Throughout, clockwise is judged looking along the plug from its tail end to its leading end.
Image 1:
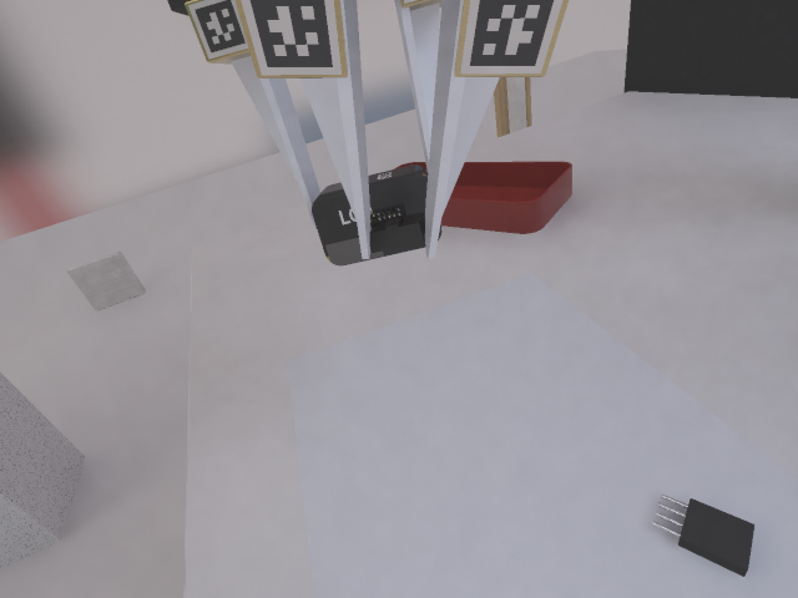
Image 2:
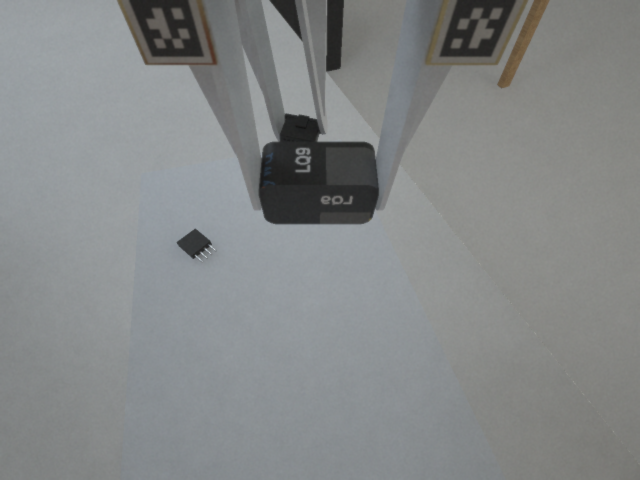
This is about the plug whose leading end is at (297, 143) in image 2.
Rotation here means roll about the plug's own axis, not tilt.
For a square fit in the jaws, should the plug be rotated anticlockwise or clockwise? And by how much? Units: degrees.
Clockwise, 16 degrees
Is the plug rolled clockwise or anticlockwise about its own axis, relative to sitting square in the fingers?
Anticlockwise
